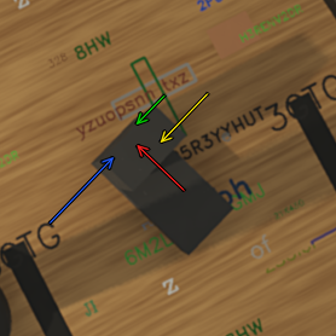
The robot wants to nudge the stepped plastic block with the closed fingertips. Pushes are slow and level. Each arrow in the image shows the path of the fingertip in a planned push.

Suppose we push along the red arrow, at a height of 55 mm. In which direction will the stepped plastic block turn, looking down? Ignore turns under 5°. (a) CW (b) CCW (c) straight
c
